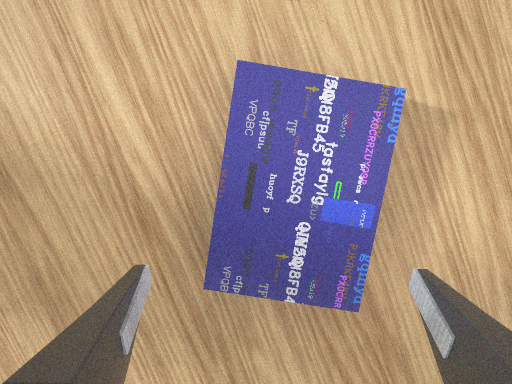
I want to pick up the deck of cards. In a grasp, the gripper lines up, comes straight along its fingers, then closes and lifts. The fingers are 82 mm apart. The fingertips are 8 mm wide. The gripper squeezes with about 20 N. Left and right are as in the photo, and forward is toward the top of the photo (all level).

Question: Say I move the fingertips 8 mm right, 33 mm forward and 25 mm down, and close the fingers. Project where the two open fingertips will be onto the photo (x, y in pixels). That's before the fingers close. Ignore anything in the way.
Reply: [187, 162] and [410, 166]

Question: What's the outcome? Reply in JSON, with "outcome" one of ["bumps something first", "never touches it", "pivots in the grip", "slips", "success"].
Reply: {"outcome": "success"}

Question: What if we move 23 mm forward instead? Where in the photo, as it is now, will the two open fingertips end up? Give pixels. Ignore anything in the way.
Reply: [147, 200] and [415, 205]

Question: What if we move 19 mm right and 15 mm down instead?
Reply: [215, 258] and [446, 262]

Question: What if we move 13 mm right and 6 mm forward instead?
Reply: [192, 254] and [453, 258]
